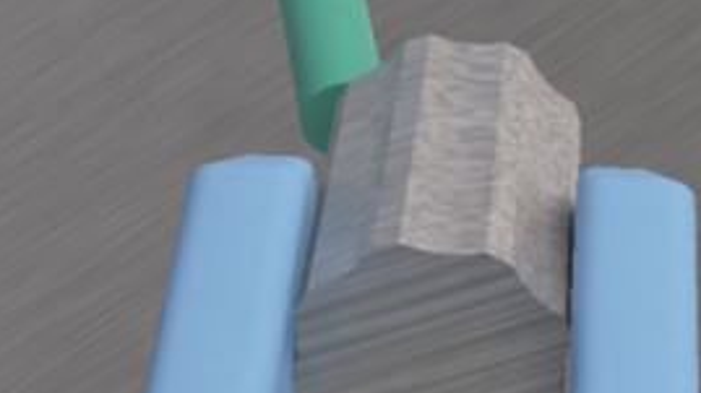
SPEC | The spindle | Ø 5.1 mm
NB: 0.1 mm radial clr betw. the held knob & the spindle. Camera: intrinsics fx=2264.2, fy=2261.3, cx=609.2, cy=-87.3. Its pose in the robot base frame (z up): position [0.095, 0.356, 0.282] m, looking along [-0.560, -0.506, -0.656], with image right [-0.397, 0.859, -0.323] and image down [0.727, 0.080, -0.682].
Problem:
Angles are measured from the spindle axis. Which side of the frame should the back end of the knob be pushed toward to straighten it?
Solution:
Right

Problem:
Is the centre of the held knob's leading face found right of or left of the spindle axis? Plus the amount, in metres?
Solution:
Right, 0.0058 m

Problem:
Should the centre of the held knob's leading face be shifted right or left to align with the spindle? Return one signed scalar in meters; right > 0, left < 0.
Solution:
-0.0058

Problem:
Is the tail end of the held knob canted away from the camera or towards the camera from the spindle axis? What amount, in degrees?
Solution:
Towards, 5°

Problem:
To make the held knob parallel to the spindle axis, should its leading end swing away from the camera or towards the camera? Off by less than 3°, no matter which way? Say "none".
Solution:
Towards

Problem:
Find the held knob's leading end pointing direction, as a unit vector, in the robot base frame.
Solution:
[-0.84, -0.48, -0.27]

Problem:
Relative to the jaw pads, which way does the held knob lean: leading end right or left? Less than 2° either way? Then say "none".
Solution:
none

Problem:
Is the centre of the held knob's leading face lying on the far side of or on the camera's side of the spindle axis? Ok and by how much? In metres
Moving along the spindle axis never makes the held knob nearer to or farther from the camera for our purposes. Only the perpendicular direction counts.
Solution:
Far side, 0.0019 m

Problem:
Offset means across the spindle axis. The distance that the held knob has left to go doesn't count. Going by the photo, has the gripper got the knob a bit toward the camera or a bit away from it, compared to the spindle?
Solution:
A bit away from the camera, 1.9 mm.

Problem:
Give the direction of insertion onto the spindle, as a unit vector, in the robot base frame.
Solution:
[-0.75, -0.65, -0.15]

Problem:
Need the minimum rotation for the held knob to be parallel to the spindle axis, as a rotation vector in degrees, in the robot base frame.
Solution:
[-6, 4, 11]

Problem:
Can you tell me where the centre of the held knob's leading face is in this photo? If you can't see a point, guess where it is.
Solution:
(456, 138)

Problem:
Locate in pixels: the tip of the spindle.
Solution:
(346, 120)

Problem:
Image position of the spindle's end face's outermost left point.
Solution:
(301, 131)

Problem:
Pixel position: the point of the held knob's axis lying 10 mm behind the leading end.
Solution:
(444, 243)

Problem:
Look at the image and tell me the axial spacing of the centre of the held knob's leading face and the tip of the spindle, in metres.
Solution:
0.0016 m

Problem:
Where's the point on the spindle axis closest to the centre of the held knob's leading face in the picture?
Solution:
(349, 136)

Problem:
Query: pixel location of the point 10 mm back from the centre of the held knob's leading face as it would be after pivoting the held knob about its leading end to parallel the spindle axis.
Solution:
(486, 247)

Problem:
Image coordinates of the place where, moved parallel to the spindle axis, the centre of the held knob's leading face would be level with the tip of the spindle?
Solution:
(452, 122)
